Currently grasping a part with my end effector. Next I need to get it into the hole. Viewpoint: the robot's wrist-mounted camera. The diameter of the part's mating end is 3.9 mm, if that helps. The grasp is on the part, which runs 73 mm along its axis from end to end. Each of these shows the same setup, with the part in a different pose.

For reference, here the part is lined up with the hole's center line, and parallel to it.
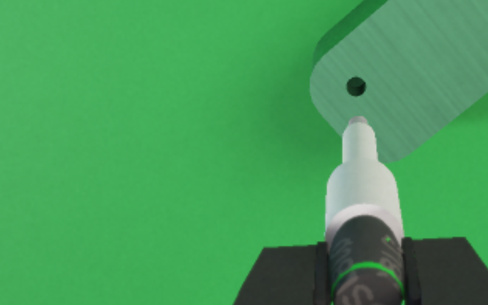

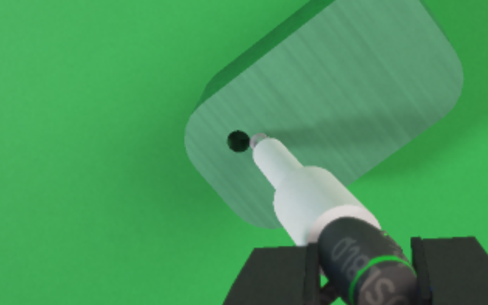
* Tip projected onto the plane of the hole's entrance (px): (260, 141)

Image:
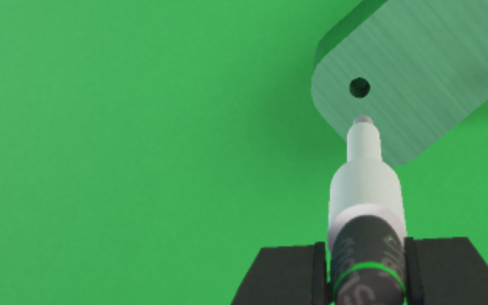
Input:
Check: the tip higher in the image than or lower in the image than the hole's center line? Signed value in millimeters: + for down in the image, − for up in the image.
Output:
2.0
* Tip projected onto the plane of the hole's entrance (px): (361, 97)
